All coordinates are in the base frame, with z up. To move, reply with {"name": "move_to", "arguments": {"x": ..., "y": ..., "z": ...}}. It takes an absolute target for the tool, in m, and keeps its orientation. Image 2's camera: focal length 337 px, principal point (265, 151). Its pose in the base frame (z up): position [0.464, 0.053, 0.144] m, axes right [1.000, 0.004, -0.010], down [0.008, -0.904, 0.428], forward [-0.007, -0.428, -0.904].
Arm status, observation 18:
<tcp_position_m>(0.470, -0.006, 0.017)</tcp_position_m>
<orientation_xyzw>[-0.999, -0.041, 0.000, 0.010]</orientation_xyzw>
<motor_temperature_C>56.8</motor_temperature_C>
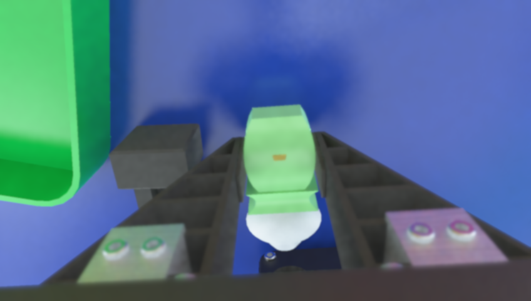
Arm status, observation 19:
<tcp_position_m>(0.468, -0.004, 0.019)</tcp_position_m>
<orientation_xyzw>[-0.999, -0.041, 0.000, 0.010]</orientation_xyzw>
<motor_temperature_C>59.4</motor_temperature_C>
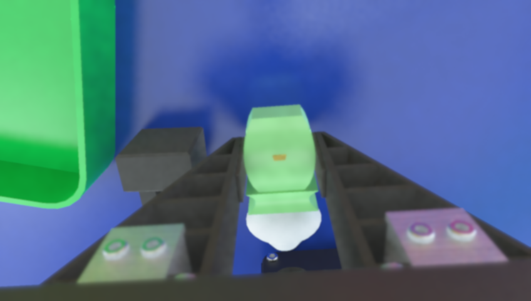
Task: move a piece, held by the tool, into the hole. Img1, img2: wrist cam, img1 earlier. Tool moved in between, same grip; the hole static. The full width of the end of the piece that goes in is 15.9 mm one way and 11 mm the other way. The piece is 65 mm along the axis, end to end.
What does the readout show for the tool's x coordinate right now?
0.468
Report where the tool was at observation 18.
(0.470, -0.006, 0.017)
